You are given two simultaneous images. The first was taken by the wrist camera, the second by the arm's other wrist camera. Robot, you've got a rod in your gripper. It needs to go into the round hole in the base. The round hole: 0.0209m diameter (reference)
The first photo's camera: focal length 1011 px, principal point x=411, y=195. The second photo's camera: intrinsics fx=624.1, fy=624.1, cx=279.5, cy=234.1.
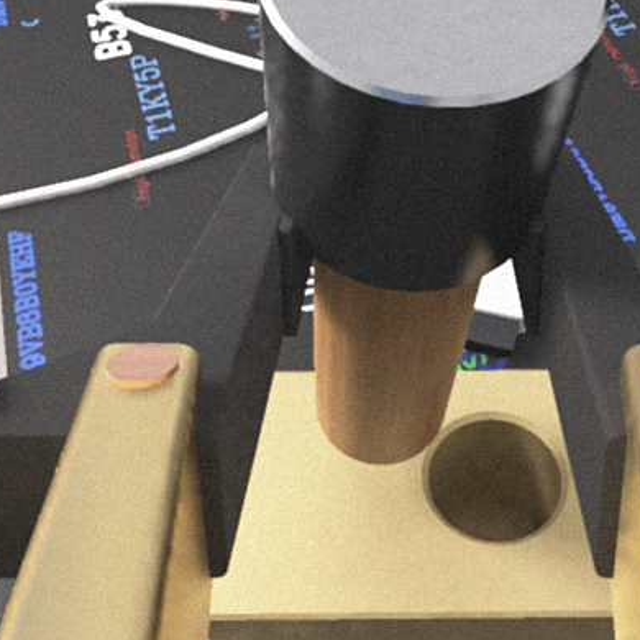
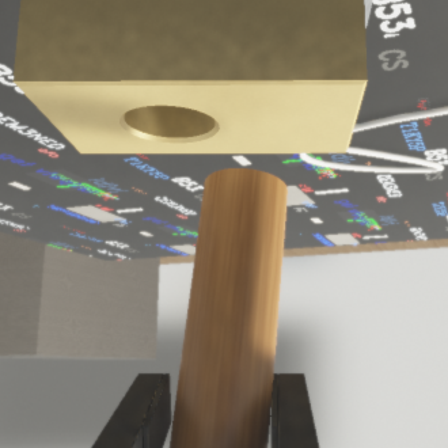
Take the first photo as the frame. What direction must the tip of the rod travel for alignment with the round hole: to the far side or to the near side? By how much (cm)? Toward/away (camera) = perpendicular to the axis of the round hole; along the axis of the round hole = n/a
0.39 cm to the near side

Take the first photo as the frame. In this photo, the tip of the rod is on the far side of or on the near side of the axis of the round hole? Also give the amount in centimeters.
0.39 cm to the far side

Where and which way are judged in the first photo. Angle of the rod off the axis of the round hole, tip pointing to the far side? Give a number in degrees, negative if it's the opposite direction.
+9.8

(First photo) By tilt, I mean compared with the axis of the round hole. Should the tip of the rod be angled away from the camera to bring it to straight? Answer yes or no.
no
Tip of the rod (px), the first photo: x=381, y=400
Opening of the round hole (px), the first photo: x=494, y=475
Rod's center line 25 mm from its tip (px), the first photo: x=390, y=326
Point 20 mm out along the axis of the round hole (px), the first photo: x=503, y=405
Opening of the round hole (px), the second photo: x=170, y=125
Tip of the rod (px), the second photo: x=246, y=188
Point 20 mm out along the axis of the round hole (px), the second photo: x=166, y=209
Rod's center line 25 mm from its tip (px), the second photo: x=235, y=290
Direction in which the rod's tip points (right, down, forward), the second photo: [0.07, -0.92, 0.38]
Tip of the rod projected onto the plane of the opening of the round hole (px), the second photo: x=246, y=133
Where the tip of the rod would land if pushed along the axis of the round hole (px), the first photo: x=382, y=447

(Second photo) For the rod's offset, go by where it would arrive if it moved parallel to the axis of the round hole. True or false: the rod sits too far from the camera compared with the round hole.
True

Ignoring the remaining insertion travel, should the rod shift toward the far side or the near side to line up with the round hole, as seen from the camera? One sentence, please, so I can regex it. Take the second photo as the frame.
It should shift toward the near side.
